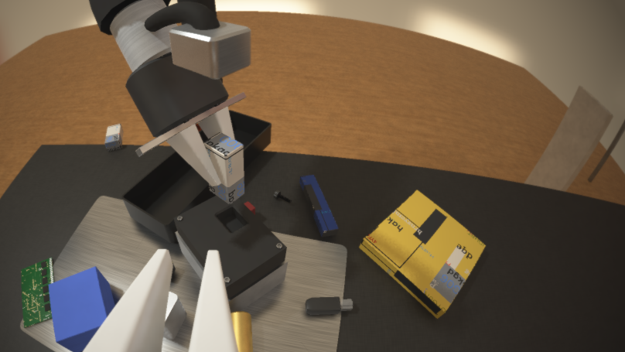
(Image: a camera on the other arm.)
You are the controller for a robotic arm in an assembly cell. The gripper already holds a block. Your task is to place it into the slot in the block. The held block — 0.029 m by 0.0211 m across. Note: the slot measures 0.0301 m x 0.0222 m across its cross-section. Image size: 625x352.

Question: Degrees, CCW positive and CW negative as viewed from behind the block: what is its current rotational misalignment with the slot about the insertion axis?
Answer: 11°
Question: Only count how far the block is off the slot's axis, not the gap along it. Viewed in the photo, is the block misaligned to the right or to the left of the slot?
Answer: Left
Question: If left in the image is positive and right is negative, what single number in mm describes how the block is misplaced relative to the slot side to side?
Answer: +2.4 mm
